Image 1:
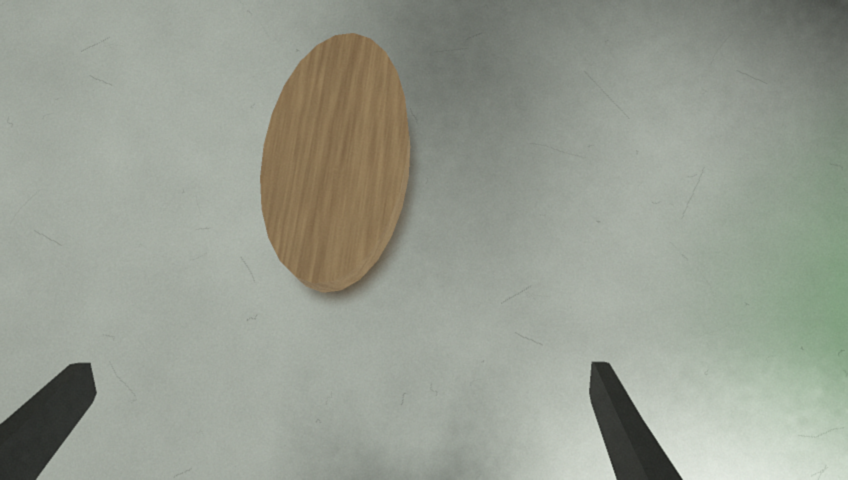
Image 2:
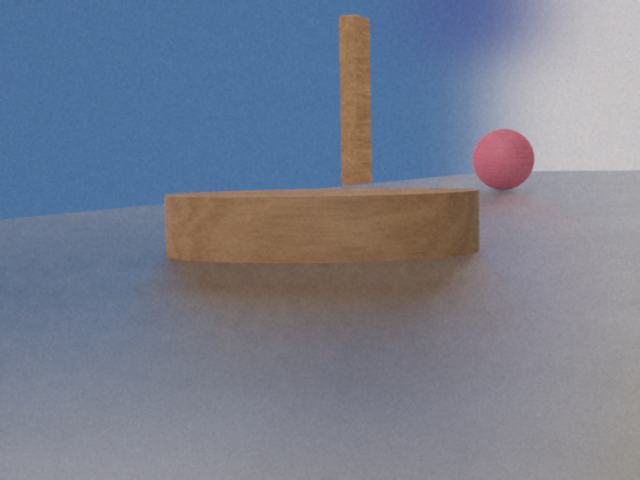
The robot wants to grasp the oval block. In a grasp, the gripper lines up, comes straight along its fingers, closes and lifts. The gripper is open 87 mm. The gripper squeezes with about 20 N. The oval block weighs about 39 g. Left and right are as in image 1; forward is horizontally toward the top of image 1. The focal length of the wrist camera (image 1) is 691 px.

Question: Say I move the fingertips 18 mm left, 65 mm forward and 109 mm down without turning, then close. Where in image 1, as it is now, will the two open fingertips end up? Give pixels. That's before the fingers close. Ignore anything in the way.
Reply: [215, 206] and [462, 204]

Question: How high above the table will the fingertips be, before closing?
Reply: 10 mm

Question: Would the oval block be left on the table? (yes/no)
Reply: no

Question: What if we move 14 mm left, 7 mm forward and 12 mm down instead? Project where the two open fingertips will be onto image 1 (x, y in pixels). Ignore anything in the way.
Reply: [57, 344] and [503, 343]
